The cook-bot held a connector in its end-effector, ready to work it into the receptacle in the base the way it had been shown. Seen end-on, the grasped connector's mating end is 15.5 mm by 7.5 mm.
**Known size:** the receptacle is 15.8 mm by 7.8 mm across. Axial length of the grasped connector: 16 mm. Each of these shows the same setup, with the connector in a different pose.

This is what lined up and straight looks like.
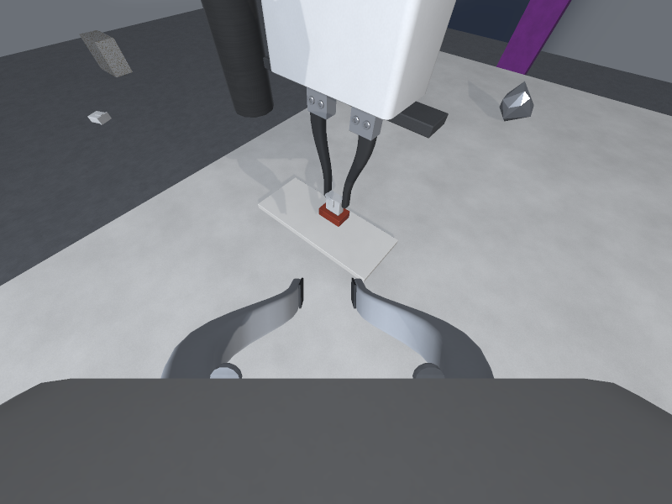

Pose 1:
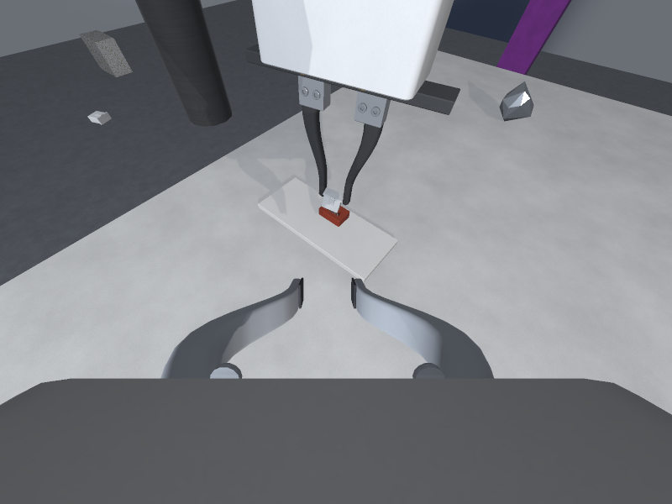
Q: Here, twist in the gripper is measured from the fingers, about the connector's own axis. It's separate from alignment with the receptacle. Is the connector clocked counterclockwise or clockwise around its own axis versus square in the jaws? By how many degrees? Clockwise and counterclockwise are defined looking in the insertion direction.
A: 5.9° counterclockwise

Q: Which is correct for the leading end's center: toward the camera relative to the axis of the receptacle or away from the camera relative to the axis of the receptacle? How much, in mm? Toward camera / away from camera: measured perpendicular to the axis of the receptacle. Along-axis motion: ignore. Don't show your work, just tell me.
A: 5.1 mm toward

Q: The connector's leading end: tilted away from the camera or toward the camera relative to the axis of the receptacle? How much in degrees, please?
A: 3.0° away

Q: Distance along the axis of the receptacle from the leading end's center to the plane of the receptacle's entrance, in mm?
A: 8.4 mm

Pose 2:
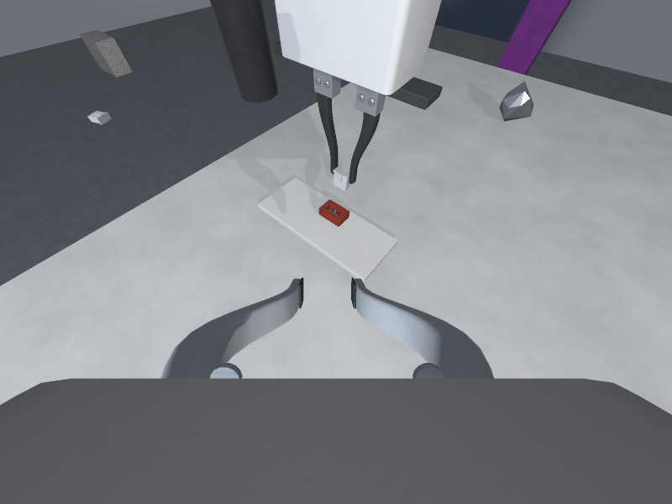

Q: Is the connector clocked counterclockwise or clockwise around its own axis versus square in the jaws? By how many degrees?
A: 0.0°

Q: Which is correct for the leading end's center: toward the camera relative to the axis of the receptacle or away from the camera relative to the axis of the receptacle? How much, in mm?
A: 32.6 mm away

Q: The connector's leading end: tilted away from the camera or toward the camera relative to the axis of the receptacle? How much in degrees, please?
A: 3.6° toward

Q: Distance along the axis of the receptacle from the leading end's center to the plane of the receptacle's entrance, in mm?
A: 0.4 mm

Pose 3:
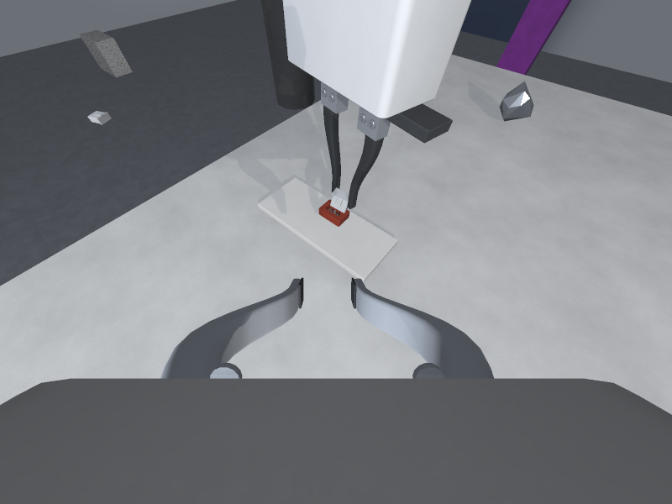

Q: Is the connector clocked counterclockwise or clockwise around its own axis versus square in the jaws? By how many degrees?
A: 24.3° counterclockwise

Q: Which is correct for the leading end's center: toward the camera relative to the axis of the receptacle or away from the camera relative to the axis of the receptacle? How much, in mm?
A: 0.9 mm away

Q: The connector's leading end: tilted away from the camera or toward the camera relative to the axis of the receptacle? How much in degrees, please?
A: 5.4° away

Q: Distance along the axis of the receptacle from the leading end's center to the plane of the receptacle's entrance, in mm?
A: 3.3 mm

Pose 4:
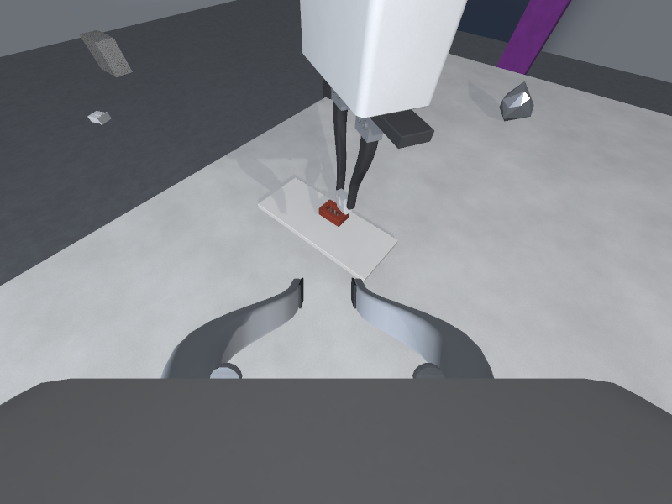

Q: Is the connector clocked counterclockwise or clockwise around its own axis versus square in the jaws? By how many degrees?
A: 7.2° counterclockwise

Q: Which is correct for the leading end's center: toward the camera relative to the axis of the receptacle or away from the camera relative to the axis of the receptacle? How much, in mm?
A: 2.1 mm toward

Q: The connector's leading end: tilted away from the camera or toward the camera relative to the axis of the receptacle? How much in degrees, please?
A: 9.1° toward

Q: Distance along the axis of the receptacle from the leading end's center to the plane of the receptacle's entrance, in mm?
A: 3.7 mm
